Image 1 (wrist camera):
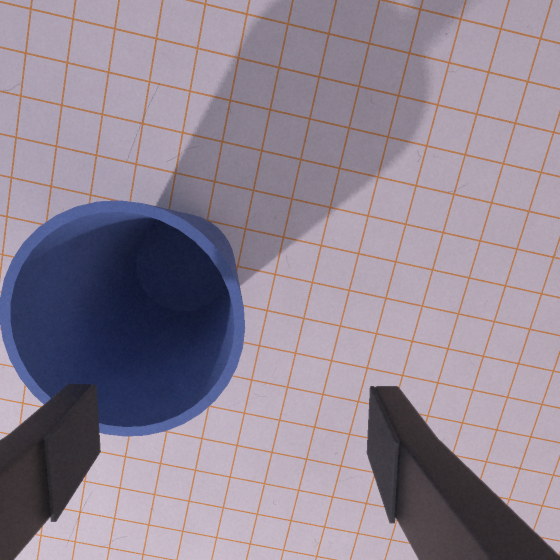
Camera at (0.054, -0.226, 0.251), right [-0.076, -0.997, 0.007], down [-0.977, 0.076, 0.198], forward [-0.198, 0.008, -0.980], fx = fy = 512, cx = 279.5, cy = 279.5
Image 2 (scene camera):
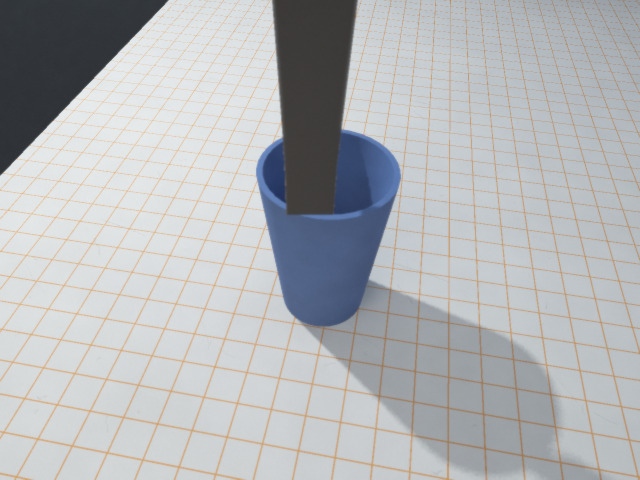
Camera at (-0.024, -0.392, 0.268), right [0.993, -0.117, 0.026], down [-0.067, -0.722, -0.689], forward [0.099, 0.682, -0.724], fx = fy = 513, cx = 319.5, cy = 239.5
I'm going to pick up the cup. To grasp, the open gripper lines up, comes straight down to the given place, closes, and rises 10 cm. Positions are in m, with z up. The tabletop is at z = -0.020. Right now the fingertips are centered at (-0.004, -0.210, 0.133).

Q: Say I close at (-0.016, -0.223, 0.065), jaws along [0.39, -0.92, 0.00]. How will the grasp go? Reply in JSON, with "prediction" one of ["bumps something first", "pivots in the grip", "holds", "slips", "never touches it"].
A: {"prediction": "bumps something first"}
